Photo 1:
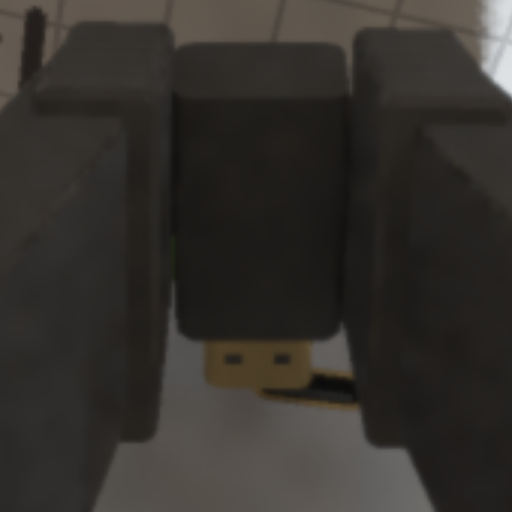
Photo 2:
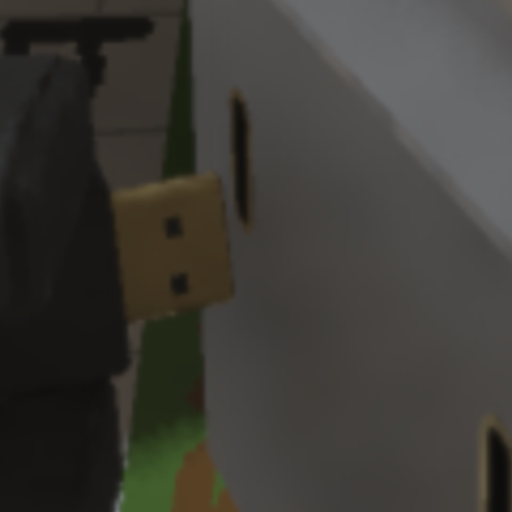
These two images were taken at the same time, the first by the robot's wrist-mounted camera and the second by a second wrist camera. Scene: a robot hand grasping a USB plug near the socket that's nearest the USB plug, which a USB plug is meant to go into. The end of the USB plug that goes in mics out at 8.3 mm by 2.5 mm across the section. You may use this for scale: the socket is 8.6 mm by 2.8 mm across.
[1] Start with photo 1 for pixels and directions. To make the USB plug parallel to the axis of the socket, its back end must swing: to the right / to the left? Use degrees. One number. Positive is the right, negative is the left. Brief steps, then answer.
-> Tip at (257, 378)
20 mm back along its center line: (259, 169)
If it were straight, that would be at (267, 187)
The difference has a component of 9.8 px to the left
At about 14.58 px/mm, that's 9.8 / 14.58 = 0.7 mm
Its back end leans asin(0.7 / 20) = 2° that way, so its tip points to the right
=> +2
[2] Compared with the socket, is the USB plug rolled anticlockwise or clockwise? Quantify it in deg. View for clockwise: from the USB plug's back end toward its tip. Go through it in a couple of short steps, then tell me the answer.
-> Across its tip, its midline runs from (204, 378) to (310, 379)
Matched to the socket, that would run from (205, 373) to (310, 384)
So it's rolled about 8° anticlockwise
=> anticlockwise, 8 degrees
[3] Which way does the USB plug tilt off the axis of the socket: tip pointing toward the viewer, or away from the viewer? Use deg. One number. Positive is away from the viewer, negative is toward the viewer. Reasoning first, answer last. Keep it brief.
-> Tip at (257, 378)
20 mm back along its center line: (259, 169)
If it were straight, that would be at (267, 187)
The difference has a component of 19.4 px away from the viewer
At about 9.78 px/mm, that's 19.4 / 9.78 = 2.0 mm
Its back end leans asin(2.0 / 20) = 6° that way, so its tip points toward the viewer
=> -6
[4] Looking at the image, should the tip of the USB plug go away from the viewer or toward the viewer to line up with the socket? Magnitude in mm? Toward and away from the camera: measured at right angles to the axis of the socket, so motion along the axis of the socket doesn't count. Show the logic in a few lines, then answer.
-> Photo 1: tip at (257, 378), socket at (310, 386)
Photo 2: tip at (225, 236), socket at (241, 160)
Let g be the gap along the axis, d the offset away from photo 1's camera, and s the offset to the right in photo 1
s ≈ -4.1 mm
In photo 1 it looks 0.1 mm out along the axis: 0.63 g + 0.77 d + 0.02 s = 0.1
In photo 2 it looks 1.9 mm out along the axis: 0.96 g + 0.25 d - 0.13 s = 1.9
Solving: g = 1.7 mm, d = -1.2 mm
=> away, 1.2 mm
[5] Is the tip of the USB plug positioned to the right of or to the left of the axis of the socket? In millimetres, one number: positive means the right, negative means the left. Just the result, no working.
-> -4.1
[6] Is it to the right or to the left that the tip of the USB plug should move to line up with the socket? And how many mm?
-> right, 4.1 mm
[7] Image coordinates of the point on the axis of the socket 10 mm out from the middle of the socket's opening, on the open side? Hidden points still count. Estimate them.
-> (318, 299)
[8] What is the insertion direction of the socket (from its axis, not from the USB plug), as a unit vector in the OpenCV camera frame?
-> [-0.01, 0.79, 0.62]
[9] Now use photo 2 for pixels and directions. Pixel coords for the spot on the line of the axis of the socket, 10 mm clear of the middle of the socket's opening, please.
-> (83, 195)
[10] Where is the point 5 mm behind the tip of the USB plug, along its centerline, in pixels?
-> (145, 253)
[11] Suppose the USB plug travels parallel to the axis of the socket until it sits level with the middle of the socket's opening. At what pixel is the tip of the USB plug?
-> (250, 230)
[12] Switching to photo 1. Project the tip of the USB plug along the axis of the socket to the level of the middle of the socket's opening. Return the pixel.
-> (256, 392)
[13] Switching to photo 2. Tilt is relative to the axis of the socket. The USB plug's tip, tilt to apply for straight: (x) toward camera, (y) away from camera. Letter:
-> y
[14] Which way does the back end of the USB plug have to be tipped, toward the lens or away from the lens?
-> Toward the lens
